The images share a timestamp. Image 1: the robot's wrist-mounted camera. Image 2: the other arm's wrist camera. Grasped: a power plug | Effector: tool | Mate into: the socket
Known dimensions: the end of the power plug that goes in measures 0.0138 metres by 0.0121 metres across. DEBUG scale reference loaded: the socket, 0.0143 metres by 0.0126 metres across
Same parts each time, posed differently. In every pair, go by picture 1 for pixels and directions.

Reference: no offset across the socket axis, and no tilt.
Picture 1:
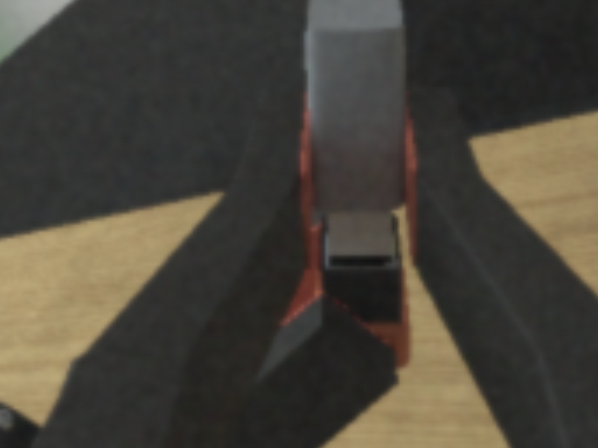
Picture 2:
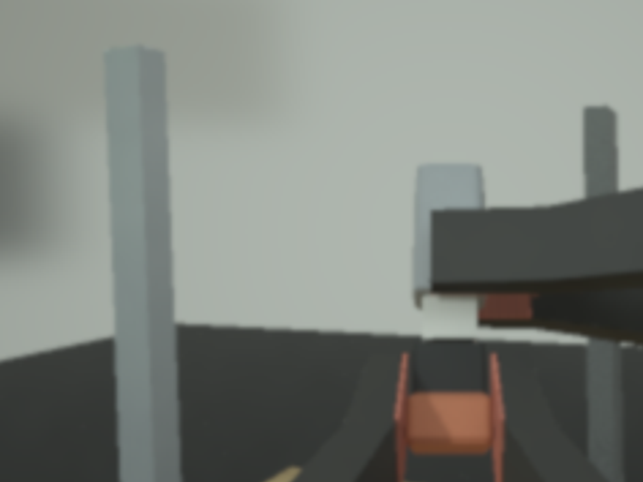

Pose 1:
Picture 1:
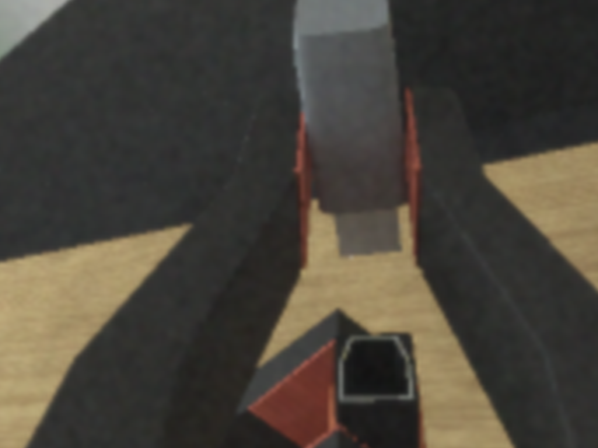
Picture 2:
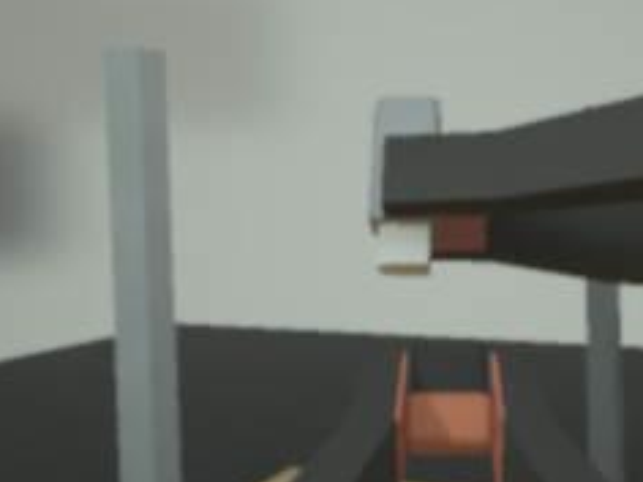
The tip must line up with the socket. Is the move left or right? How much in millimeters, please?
Right, 1 mm

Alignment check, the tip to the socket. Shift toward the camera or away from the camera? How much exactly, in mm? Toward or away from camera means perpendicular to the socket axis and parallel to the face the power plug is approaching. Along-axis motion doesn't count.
Toward, 12 mm
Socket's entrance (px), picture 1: (375, 367)
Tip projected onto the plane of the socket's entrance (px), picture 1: (371, 321)

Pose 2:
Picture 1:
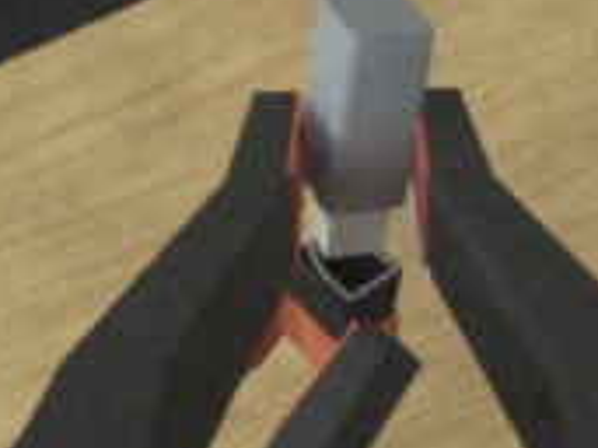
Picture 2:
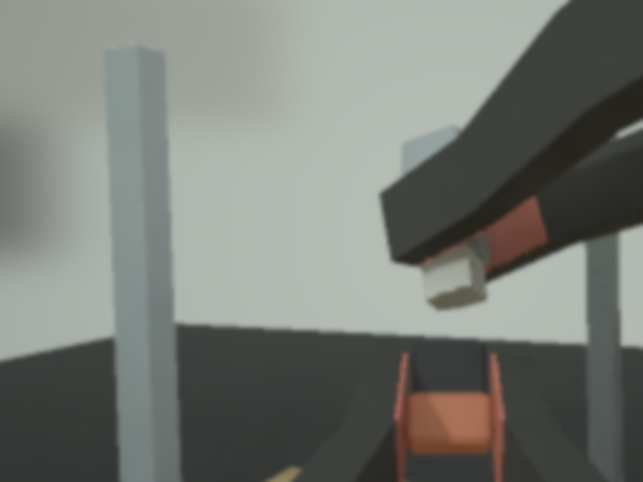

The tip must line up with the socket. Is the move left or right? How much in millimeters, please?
Right, 2 mm

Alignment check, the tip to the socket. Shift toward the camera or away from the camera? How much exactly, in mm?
Away, 5 mm
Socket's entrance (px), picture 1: (349, 260)
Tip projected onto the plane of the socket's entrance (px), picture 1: (336, 275)
